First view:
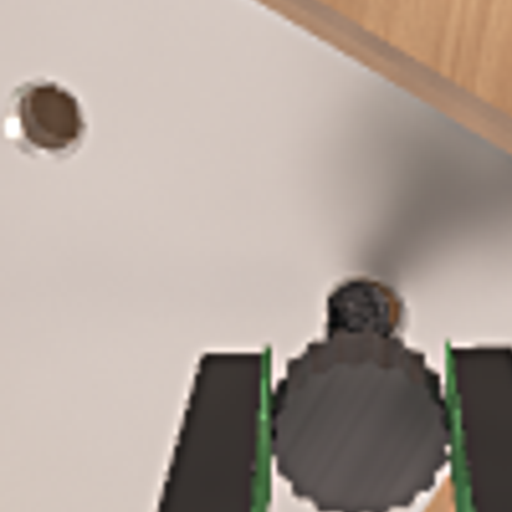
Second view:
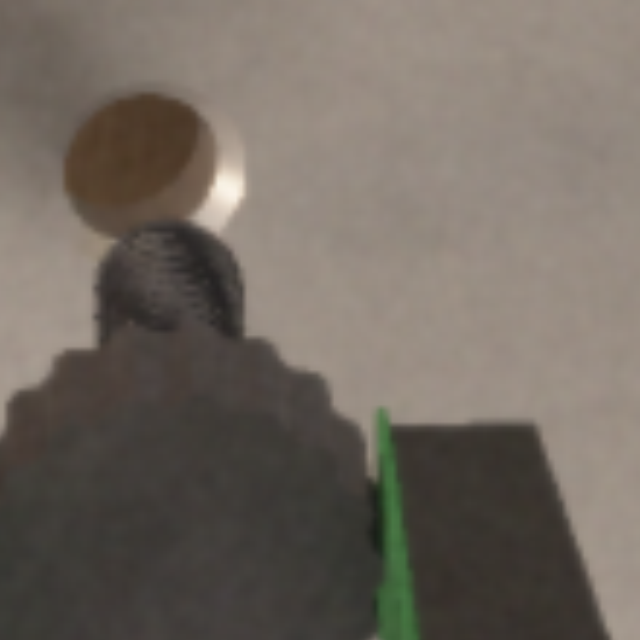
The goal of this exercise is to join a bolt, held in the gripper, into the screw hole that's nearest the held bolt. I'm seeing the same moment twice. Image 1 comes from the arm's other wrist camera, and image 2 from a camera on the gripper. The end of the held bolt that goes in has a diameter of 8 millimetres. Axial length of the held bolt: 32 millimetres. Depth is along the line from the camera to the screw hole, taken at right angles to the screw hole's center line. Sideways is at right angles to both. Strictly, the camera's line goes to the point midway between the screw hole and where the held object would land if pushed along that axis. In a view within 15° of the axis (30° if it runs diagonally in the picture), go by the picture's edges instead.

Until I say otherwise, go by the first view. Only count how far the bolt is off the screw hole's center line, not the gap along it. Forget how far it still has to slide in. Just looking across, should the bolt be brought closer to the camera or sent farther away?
farther away
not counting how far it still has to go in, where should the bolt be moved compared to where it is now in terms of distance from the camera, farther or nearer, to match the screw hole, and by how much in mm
farther, 3 mm
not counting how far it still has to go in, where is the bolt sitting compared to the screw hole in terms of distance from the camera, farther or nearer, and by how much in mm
nearer, 3 mm
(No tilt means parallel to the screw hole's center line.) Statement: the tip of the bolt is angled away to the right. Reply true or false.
false
